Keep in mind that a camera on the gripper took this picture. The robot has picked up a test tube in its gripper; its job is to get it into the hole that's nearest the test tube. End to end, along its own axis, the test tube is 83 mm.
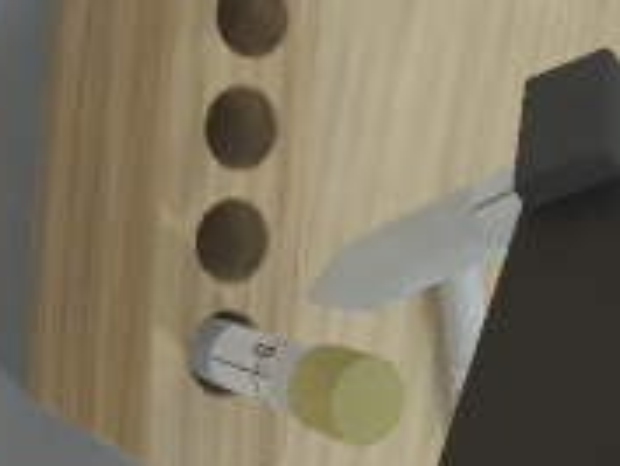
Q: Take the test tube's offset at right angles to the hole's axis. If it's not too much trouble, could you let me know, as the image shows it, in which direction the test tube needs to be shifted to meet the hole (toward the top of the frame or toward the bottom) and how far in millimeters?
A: Toward the top of the frame, 7 mm

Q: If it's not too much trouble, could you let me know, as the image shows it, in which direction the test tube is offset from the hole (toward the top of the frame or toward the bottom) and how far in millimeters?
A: Toward the bottom of the frame, 7 mm

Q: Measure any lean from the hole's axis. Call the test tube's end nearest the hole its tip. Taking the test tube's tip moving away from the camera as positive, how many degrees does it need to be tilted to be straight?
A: 8°

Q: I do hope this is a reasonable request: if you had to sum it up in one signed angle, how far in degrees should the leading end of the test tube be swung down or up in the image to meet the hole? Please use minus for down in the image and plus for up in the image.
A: +28°

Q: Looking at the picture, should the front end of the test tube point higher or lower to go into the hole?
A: higher

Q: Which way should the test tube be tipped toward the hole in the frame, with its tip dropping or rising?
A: rising
